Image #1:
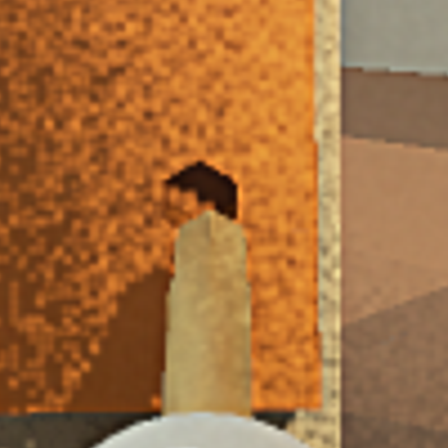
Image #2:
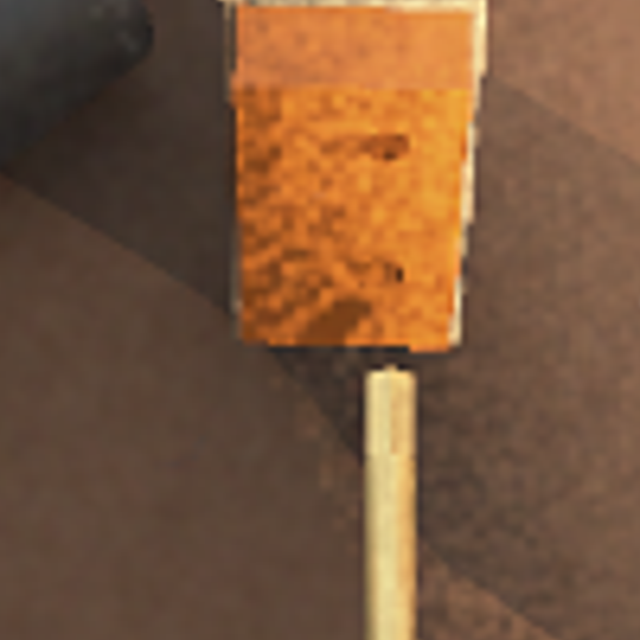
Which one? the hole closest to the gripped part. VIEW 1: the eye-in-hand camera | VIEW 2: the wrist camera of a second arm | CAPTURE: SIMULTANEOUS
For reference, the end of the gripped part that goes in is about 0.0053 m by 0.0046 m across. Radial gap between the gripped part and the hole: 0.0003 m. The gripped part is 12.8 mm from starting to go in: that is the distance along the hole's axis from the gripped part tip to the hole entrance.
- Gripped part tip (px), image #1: (211, 245)
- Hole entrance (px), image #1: (200, 200)
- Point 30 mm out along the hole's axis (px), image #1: (183, 310)
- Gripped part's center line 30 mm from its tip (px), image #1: (207, 412)
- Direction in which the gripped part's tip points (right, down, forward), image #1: [-0.07, -0.38, 0.92]
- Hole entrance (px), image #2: (380, 273)
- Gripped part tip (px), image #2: (389, 376)
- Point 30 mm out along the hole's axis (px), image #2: (376, 520)
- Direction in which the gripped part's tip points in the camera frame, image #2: [0.00, -0.89, 0.45]
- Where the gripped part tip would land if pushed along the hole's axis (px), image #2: (390, 274)
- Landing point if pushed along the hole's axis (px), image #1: (216, 202)
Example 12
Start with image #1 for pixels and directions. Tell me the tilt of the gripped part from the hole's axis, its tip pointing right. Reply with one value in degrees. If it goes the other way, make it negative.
-1
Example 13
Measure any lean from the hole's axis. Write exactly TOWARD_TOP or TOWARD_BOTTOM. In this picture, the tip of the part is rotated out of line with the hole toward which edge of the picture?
TOWARD_TOP
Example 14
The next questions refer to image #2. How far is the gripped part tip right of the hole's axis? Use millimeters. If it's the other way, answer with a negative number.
1.2
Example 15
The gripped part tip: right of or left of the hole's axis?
Right
